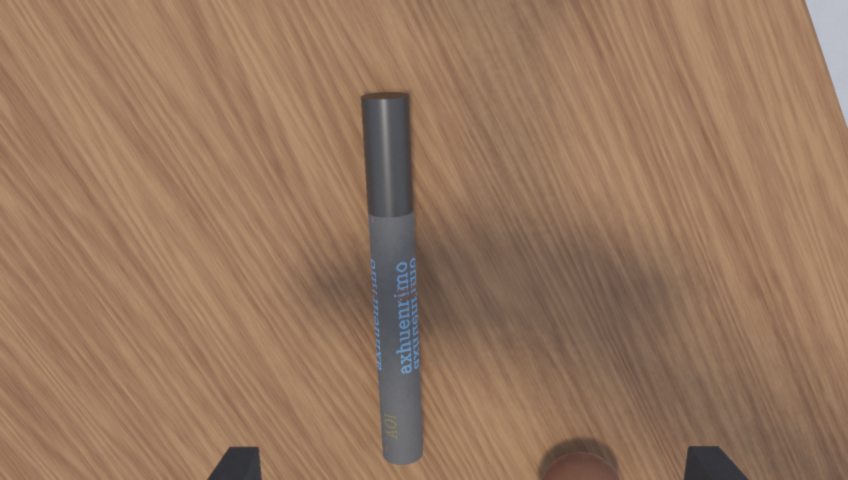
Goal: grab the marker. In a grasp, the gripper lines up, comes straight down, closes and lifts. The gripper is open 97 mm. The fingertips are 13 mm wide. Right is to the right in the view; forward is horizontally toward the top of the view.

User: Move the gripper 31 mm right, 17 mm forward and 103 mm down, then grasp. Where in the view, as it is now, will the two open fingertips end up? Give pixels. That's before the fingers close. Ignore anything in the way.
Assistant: (405, 243) and (684, 242)

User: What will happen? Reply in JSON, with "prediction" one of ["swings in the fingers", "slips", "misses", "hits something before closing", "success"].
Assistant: {"prediction": "hits something before closing"}
